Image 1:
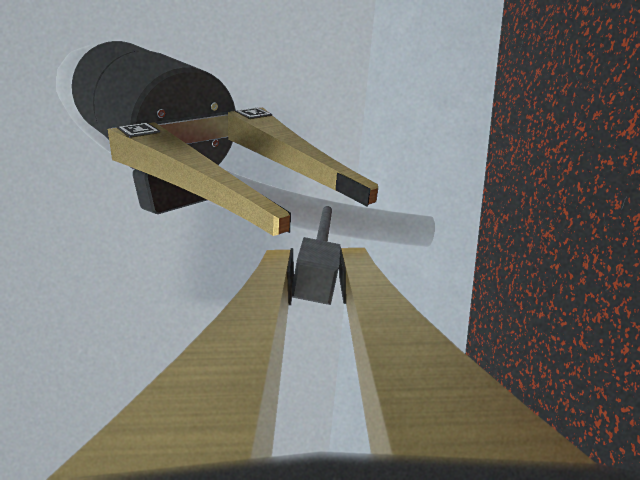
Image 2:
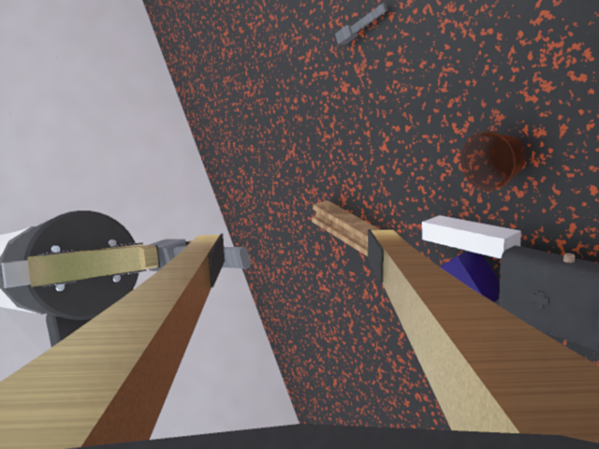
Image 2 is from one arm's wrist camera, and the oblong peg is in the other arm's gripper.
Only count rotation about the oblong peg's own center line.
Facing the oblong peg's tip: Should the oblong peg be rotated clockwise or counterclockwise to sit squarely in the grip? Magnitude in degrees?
12° clockwise

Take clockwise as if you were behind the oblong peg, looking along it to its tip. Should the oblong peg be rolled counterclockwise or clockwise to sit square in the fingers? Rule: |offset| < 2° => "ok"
counterclockwise

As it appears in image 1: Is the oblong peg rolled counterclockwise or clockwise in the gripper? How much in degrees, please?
12° clockwise

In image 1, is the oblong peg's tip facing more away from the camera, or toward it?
away

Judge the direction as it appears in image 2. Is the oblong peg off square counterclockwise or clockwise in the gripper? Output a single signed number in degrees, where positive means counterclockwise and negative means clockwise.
12
